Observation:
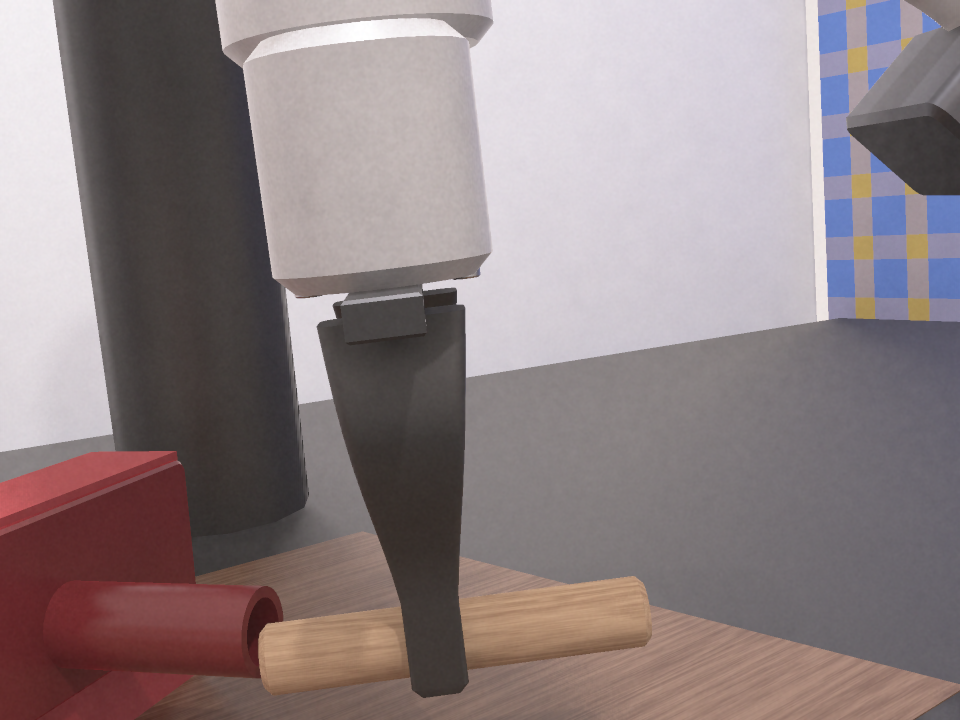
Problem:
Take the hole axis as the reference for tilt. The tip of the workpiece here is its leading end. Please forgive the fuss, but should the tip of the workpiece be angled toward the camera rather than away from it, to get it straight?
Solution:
No

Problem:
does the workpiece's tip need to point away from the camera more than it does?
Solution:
yes

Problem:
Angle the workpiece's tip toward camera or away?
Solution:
away

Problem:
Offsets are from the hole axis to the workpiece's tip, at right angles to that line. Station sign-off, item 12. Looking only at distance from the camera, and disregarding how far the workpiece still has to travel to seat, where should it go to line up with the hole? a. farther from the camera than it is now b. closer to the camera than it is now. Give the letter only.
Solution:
a

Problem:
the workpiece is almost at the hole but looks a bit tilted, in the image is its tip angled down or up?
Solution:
its tip is angled down.

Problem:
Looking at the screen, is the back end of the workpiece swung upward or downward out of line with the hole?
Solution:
upward

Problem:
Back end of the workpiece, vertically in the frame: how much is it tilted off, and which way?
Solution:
10°, up

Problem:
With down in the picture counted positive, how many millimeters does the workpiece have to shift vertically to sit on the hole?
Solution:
-5.2 mm

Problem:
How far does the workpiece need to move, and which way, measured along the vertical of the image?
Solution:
5.2 mm toward the top
